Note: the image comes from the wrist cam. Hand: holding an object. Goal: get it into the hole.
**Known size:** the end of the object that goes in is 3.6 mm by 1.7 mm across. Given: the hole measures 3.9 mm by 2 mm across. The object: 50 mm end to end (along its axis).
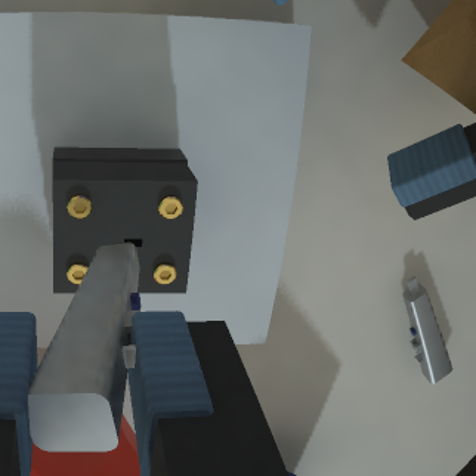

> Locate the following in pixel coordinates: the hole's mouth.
[133, 242]
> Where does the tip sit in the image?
[122, 246]
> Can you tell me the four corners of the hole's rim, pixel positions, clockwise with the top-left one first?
[124, 238], [142, 238], [142, 247], [123, 247]
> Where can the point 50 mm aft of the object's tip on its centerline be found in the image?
[69, 423]
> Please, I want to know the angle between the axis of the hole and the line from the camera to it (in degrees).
26°
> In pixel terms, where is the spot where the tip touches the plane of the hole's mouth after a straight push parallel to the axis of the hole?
[119, 229]
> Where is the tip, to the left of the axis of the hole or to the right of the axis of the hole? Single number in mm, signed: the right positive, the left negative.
-2
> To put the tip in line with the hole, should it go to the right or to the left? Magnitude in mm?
Right, 2 mm
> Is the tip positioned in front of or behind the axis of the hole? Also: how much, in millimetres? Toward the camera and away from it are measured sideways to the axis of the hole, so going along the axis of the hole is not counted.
In front, 4 mm
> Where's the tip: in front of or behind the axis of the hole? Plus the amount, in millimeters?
In front, 4 mm
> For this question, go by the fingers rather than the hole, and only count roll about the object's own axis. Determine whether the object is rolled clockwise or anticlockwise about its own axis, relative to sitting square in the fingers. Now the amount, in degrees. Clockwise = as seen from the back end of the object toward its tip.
Anticlockwise, 12°
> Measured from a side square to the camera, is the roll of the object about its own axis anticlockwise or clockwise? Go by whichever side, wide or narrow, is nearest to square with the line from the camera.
Anticlockwise
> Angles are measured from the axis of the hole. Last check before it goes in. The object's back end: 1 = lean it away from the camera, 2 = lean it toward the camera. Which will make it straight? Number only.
1
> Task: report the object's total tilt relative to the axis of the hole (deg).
12°
